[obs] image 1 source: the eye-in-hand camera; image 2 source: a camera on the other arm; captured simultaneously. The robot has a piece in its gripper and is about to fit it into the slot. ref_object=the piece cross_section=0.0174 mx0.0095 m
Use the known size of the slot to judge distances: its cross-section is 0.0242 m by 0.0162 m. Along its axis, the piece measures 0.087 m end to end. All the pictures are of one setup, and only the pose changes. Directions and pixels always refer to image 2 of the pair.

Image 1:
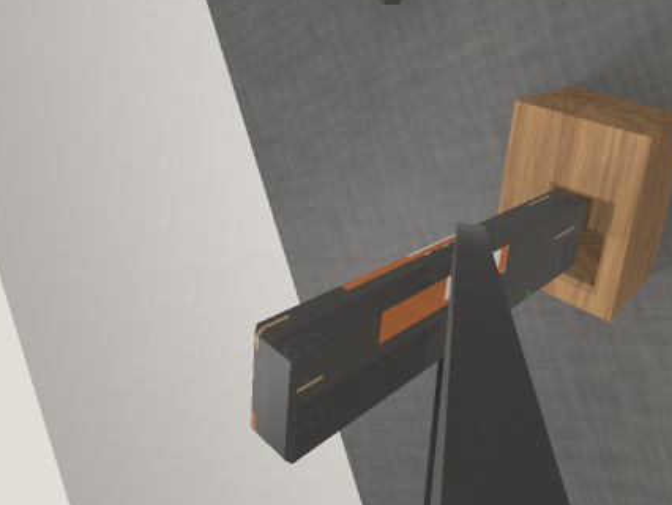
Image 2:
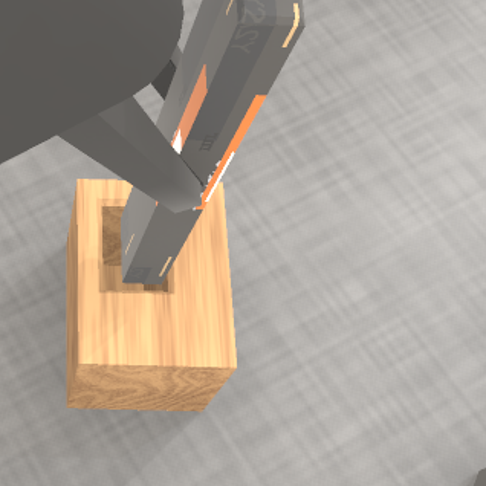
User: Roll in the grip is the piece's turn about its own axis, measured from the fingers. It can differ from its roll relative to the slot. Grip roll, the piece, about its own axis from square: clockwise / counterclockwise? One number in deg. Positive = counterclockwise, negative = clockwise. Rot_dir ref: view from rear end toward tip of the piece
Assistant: 0
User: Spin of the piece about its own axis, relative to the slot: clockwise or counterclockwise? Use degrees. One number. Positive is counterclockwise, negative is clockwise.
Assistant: 0
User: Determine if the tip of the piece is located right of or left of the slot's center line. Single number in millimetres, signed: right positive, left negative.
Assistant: +2
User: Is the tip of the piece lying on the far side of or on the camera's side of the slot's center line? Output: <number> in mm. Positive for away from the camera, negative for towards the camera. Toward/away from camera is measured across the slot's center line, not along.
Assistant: -6
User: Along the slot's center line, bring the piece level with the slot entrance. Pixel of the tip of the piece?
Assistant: [135, 265]
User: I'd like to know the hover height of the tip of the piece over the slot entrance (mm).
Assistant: 7

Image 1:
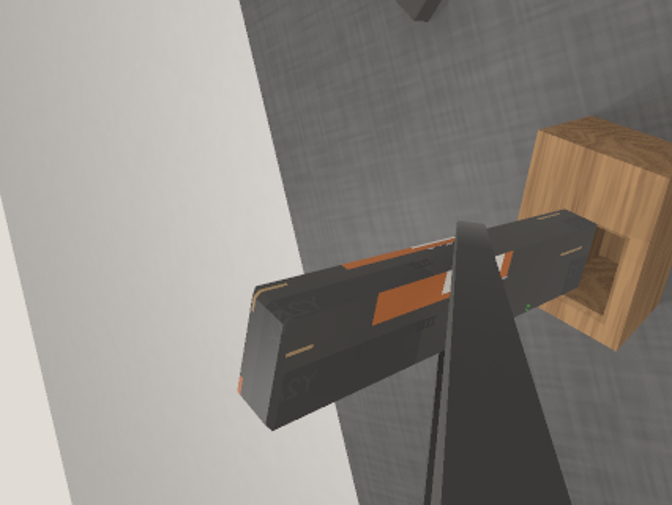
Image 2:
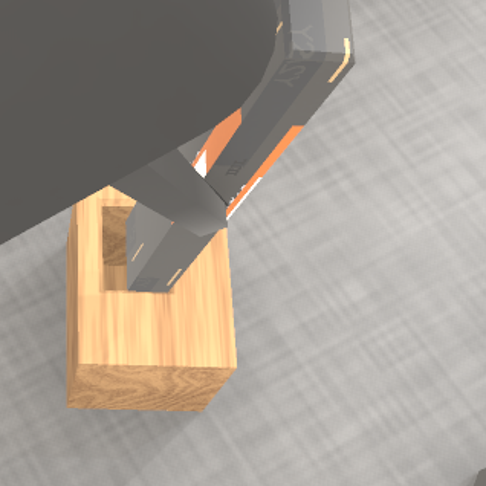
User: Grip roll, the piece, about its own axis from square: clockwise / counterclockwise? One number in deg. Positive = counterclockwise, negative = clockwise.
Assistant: -2
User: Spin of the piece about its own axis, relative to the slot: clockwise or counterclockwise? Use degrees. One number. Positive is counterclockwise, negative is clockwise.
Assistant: +1
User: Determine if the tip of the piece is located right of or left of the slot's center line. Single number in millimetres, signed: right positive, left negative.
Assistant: +3
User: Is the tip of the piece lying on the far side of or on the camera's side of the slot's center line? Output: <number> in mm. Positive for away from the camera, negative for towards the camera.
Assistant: -10
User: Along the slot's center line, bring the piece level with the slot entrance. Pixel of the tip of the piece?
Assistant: [136, 282]
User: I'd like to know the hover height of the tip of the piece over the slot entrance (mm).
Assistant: 13
